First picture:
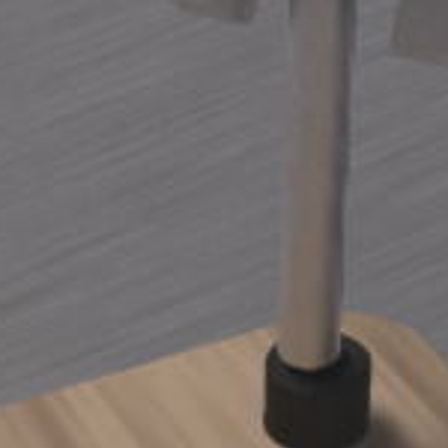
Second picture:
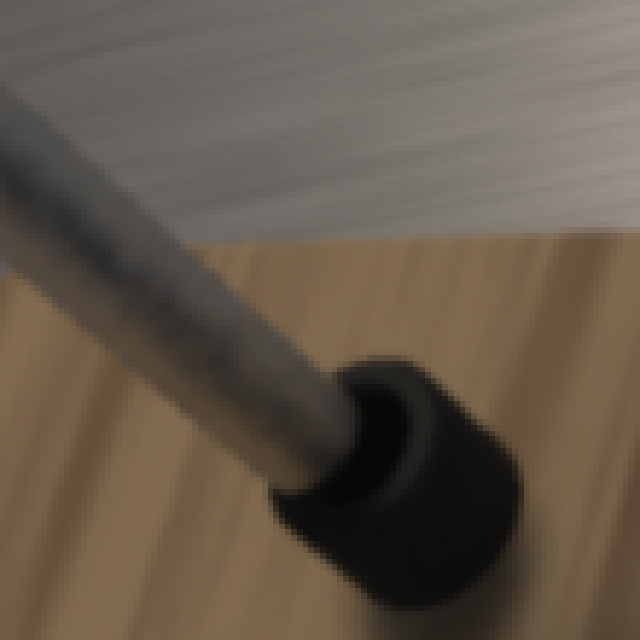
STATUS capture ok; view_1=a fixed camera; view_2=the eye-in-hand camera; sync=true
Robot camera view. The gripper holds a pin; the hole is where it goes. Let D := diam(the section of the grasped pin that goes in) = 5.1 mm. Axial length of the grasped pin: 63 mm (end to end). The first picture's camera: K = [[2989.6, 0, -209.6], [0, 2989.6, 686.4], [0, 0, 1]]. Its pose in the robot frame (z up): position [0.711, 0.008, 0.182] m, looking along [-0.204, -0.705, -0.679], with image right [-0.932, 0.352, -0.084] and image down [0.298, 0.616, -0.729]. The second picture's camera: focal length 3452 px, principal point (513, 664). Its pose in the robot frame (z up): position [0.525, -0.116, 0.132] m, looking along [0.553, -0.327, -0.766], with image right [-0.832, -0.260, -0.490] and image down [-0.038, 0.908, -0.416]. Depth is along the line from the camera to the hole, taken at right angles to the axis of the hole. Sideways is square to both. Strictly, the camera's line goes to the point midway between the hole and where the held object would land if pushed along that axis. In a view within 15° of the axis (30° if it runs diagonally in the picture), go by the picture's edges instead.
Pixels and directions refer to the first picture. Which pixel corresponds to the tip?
(309, 350)
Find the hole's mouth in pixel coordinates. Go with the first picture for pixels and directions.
(318, 358)
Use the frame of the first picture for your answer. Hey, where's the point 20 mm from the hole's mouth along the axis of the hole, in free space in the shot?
(327, 155)
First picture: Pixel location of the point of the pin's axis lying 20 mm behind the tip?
(317, 145)
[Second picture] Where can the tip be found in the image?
(305, 436)
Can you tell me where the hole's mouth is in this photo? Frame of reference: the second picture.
(350, 445)
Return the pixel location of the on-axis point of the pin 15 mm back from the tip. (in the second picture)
(95, 253)
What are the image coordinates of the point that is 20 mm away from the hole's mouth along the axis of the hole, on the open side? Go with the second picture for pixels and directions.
(68, 196)
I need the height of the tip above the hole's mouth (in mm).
1.5
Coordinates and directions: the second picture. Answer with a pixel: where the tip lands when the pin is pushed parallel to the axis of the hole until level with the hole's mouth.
(325, 453)
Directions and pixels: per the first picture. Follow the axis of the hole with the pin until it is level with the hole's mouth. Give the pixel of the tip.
(308, 364)
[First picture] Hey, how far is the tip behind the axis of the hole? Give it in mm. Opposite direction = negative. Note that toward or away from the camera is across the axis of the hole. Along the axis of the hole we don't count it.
-0.9
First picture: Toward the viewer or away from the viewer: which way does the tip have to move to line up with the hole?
away
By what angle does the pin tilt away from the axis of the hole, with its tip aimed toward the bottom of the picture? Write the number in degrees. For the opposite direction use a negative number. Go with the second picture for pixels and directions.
0
